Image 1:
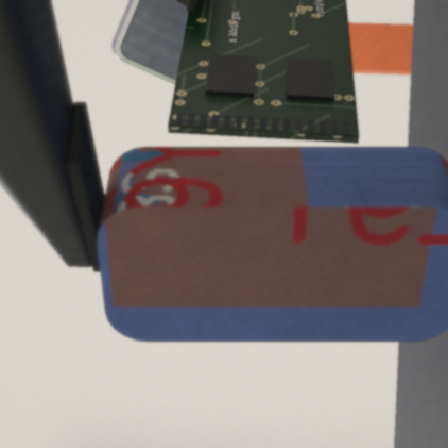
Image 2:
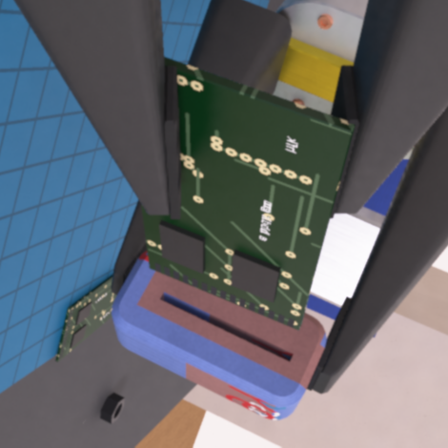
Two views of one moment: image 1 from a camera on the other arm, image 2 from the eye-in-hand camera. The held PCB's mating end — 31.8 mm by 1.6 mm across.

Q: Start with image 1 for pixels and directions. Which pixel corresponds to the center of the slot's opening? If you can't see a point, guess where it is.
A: [264, 209]
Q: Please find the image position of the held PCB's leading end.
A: [263, 135]
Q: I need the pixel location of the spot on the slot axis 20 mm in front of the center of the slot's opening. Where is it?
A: [260, 137]
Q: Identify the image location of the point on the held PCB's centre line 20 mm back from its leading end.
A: [265, 72]
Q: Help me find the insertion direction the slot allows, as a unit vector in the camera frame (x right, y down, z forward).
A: [0.00, 0.62, -0.79]
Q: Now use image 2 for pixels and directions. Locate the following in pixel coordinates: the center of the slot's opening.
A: [225, 326]
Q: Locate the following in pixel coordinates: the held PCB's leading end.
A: [224, 295]
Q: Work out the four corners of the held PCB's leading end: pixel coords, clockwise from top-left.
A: [153, 262], [301, 323], [298, 331], [149, 268]
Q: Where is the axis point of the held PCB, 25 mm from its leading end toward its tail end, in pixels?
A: [227, 234]
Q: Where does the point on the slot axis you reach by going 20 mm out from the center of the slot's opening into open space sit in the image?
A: [230, 295]
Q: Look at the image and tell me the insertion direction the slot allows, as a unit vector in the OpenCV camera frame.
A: [-0.01, 0.42, 0.91]
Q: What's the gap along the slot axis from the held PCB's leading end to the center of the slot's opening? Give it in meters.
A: 0.024 m
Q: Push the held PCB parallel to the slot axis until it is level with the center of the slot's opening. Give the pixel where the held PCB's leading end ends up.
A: [219, 332]
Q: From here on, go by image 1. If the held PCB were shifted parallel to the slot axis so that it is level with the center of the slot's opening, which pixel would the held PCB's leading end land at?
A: [268, 220]
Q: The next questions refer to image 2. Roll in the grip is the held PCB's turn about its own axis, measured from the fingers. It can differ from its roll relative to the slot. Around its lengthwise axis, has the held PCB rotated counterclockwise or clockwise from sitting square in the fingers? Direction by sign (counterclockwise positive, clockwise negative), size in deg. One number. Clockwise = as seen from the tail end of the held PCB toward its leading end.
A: -25
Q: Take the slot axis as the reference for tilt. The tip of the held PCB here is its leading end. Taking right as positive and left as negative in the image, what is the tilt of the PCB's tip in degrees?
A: 2°
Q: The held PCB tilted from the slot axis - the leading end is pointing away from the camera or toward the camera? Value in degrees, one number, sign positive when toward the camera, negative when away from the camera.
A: 4
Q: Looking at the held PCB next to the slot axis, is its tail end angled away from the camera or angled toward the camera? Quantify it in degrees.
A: away, 4°
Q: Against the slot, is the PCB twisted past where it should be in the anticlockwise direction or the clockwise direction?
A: anticlockwise
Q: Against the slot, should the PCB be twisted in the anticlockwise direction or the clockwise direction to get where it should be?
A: clockwise
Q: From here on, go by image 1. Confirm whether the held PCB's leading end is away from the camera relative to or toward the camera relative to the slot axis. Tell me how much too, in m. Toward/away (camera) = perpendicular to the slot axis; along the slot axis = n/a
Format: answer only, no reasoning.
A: away, 0.002 m
